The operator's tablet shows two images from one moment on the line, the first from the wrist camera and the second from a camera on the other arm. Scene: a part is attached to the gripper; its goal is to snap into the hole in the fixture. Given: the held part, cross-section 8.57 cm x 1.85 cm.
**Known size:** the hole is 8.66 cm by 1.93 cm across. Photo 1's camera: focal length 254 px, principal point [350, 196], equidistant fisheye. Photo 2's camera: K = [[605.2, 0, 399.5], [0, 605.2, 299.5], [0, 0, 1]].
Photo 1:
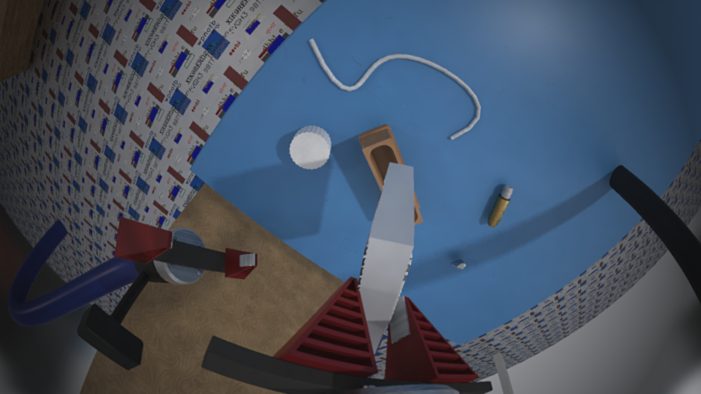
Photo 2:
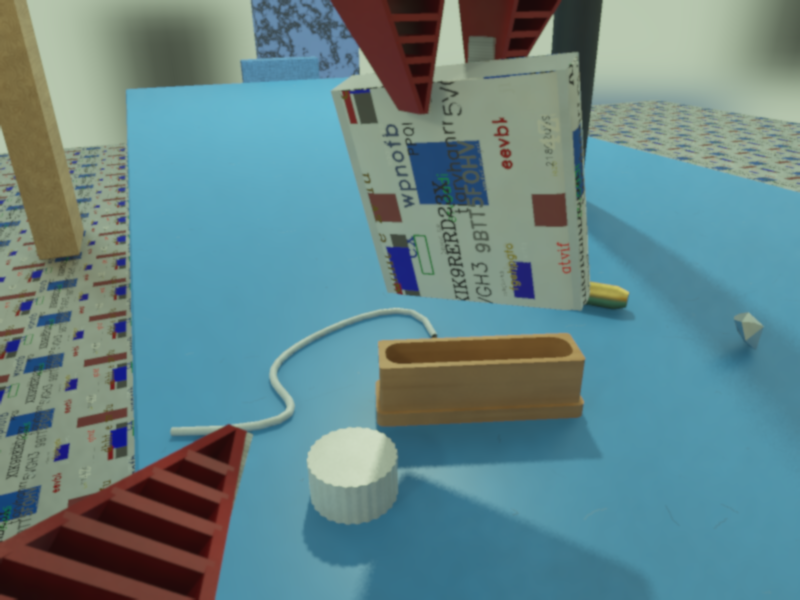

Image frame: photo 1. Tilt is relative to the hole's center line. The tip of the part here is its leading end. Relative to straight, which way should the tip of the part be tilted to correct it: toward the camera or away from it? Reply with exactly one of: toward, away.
toward
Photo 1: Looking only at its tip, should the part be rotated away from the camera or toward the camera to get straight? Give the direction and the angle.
Toward the camera, 11°
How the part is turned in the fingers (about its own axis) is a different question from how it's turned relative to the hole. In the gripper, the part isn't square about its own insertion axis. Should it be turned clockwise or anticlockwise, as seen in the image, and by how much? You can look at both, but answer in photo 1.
clockwise, 27°
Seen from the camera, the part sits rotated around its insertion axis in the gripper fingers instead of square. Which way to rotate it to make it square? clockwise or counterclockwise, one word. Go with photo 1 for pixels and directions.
clockwise
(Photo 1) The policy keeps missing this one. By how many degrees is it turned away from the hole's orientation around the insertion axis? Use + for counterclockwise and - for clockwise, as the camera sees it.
-30°
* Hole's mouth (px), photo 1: [396, 189]
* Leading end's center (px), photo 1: [390, 217]
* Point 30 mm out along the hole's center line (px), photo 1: [402, 210]
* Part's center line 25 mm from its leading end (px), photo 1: [387, 236]
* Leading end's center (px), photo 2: [484, 289]
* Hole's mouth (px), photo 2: [478, 349]
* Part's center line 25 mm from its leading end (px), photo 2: [475, 238]
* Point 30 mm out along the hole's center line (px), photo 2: [481, 290]
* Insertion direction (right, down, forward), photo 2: [0.01, 0.90, 0.43]
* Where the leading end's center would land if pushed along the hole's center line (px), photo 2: [480, 361]
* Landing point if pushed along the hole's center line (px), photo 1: [385, 192]
